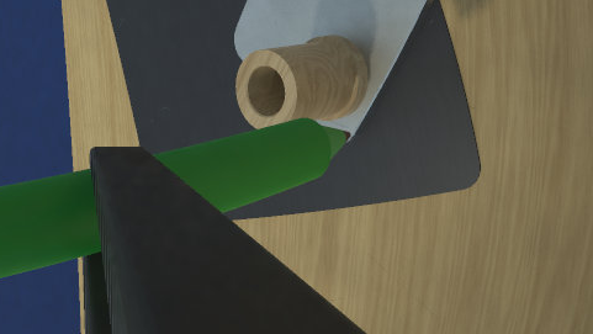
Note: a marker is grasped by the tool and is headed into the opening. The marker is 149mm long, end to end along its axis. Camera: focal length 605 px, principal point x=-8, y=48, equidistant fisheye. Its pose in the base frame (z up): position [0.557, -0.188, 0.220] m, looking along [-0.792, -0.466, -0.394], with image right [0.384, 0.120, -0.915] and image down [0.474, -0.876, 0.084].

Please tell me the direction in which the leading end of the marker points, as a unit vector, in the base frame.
[0.00, 0.00, -1.00]
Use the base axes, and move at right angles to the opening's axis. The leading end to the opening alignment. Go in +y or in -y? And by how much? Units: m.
-y, 0.012 m
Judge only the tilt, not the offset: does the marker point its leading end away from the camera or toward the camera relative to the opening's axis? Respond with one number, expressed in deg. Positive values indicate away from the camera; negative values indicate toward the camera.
0
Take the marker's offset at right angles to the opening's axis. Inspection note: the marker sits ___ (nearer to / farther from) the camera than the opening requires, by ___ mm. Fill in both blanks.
Nearer to, 39 mm
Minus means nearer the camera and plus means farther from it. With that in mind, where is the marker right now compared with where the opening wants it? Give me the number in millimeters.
-39 mm
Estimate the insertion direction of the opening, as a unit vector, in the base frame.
[0.00, 0.00, -1.00]
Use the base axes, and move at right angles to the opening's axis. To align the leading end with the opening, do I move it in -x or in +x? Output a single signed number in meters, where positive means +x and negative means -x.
-0.043
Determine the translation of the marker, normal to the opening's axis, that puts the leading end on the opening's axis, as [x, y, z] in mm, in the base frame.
[-42.8, -12.4, 0.0]
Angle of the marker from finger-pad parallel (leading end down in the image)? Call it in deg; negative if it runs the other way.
0
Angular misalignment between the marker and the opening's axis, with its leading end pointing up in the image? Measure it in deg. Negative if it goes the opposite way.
0
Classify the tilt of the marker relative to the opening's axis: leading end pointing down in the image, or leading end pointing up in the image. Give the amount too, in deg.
0°
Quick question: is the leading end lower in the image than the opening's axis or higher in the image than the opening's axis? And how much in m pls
Lower, 0.021 m
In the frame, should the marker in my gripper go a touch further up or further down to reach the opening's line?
up
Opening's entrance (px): x=265, y=91
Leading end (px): x=348, y=134
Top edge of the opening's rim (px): x=259, y=66
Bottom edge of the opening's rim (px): x=270, y=115
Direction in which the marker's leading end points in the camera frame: [0.92, -0.08, 0.39]
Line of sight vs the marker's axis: 35°
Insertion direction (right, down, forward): [0.92, -0.08, 0.39]
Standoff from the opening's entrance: 0.010 m
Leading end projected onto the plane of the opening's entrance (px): x=366, y=128
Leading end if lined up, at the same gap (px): x=245, y=95
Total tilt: 0°
